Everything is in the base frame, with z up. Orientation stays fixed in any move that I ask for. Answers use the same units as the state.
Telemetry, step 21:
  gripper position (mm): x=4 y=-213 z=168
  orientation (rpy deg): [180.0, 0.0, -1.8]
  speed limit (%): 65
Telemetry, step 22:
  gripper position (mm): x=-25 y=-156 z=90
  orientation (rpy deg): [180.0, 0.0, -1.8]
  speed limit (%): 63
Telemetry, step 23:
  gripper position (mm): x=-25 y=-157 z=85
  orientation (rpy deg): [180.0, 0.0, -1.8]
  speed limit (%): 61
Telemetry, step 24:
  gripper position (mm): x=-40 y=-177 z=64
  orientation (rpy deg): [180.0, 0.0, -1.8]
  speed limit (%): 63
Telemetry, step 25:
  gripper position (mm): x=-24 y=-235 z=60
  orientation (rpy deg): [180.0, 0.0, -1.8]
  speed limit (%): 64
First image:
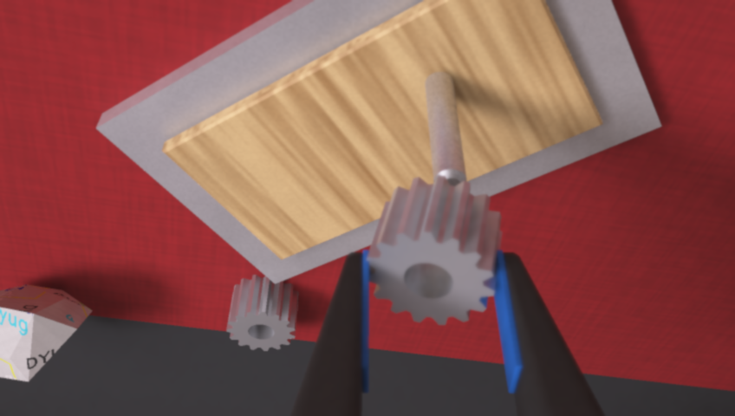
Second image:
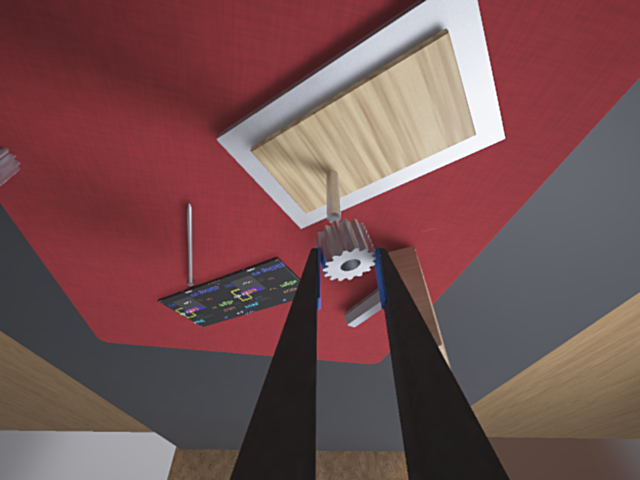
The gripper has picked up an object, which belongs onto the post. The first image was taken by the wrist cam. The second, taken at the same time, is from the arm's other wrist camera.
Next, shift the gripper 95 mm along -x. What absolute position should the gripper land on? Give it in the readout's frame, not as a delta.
x=-119 y=-235 z=60
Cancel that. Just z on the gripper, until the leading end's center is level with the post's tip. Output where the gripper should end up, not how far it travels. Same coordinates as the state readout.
x=-24 y=-235 z=51
